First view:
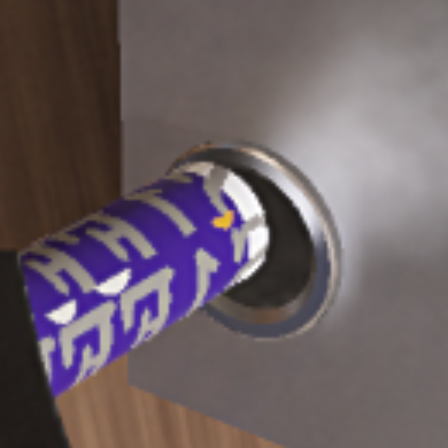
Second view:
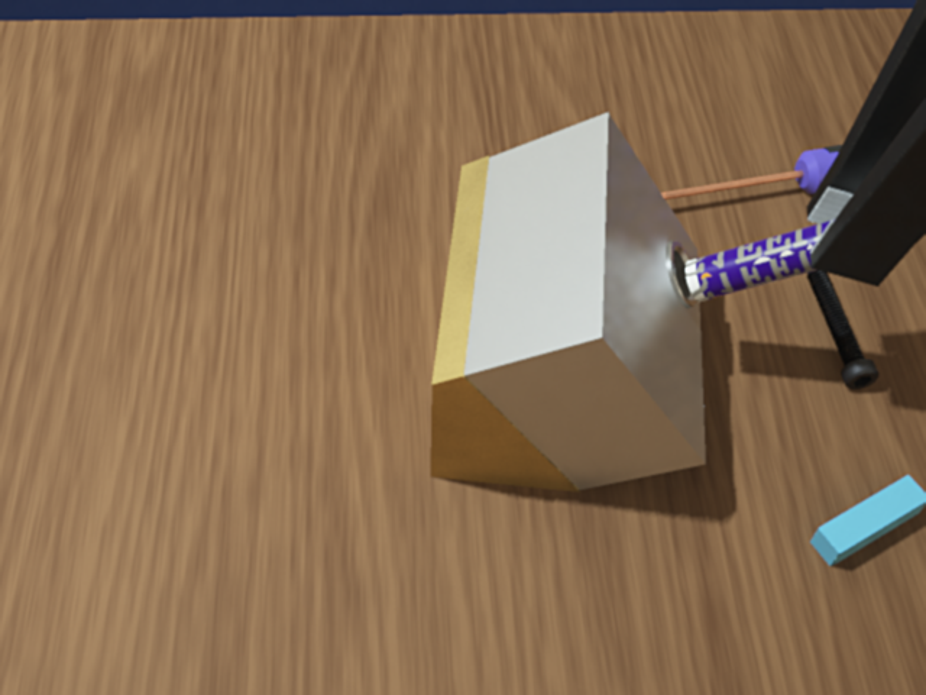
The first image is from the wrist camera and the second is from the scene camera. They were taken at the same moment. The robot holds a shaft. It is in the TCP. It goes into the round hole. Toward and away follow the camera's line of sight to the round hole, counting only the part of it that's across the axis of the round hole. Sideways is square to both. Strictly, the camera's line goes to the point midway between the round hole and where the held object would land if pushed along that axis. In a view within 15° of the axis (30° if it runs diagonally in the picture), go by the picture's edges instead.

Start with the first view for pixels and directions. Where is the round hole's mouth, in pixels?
(239, 243)
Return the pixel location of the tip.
(212, 221)
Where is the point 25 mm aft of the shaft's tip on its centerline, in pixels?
(75, 300)
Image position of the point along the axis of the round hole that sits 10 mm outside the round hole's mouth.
(189, 275)
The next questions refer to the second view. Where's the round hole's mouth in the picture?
(684, 273)
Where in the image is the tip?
(693, 281)
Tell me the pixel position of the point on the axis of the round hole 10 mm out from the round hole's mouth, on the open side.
(712, 265)
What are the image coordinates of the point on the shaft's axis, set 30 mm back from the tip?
(779, 257)
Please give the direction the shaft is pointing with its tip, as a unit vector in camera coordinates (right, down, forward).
[-0.85, 0.24, 0.48]
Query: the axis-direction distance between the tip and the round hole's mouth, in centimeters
0.2 cm
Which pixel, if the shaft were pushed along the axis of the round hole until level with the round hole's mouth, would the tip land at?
(687, 283)
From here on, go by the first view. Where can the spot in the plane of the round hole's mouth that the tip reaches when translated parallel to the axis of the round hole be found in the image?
(224, 214)
